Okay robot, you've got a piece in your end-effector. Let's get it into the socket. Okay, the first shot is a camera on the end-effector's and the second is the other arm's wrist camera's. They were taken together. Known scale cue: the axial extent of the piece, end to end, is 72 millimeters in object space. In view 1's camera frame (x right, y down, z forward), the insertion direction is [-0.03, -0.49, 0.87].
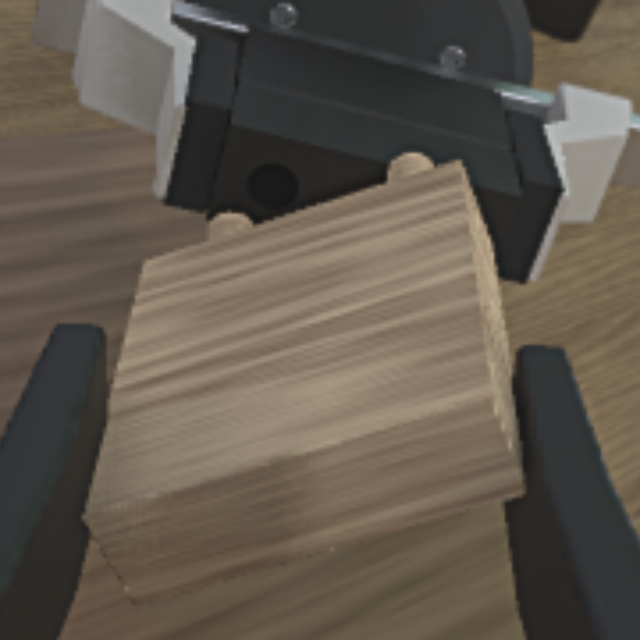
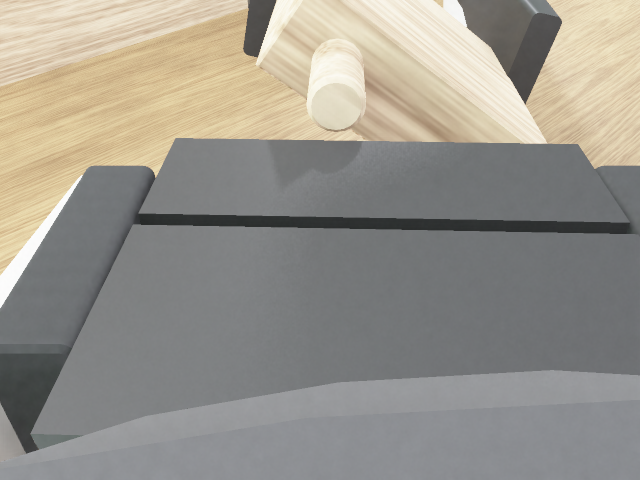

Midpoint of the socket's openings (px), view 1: (363, 208)
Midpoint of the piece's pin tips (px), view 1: (321, 202)
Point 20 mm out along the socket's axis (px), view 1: (363, 272)
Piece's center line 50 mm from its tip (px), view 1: (311, 389)
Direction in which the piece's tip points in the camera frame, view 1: [-0.03, -0.49, 0.87]
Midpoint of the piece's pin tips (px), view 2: (426, 169)
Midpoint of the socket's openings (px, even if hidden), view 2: (371, 203)
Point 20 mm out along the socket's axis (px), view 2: (366, 133)
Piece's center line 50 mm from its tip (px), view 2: (399, 44)
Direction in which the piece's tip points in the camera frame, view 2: [-0.03, 0.60, -0.80]
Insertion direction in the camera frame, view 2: [-0.03, 0.60, -0.80]
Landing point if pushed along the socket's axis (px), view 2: (431, 190)
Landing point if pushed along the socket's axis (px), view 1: (321, 186)
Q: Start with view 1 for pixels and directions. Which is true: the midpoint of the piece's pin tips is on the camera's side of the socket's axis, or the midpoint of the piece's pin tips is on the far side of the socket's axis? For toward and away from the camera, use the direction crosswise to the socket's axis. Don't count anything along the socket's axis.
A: Camera's side
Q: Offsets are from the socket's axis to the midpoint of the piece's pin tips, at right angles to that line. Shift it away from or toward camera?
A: Away
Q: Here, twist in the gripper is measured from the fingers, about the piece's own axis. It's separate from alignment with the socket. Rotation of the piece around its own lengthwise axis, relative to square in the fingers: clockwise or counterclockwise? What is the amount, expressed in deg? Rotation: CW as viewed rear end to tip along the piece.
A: Counterclockwise, 24°
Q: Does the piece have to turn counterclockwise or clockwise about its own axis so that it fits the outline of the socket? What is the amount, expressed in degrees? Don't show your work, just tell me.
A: Clockwise, 36°
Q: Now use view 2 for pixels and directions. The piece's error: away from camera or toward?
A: Toward the camera.
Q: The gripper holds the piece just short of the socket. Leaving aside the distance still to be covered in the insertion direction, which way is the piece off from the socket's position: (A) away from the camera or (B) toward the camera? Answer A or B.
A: B
